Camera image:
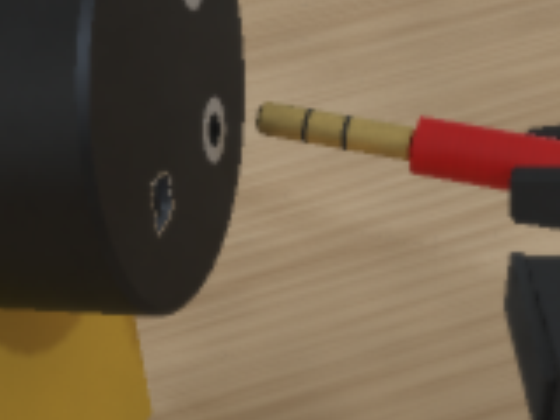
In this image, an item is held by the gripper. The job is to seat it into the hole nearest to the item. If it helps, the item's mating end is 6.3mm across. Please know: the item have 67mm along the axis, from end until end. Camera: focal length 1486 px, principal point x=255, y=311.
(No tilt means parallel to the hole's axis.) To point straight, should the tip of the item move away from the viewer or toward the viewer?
away
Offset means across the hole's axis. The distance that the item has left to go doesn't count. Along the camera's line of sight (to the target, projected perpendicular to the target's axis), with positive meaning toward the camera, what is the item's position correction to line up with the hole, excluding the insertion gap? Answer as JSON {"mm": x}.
{"mm": -5.4}
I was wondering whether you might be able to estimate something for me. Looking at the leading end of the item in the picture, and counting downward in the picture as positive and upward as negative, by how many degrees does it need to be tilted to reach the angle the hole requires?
+9°
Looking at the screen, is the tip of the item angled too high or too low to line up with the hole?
Too high
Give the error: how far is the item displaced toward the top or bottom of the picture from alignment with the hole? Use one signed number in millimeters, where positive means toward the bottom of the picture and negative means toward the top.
-2.5 mm
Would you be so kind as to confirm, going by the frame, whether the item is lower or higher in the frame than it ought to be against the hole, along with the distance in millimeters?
Higher, 2.5 mm
